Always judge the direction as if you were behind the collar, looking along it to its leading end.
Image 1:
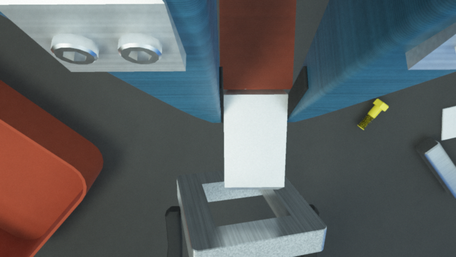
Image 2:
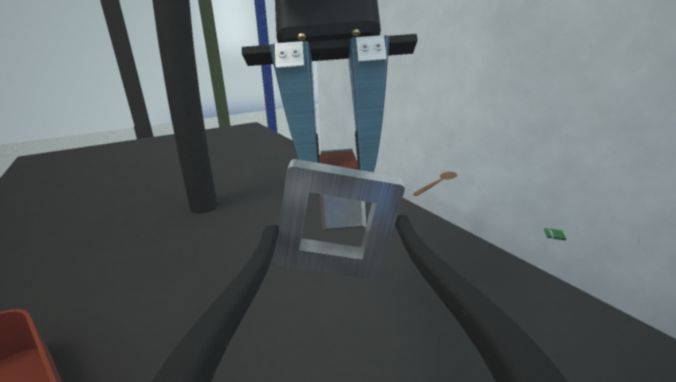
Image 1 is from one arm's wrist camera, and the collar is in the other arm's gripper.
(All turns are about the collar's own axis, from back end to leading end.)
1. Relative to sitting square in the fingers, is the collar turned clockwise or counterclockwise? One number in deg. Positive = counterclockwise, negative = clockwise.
-14
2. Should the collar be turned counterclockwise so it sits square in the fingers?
yes
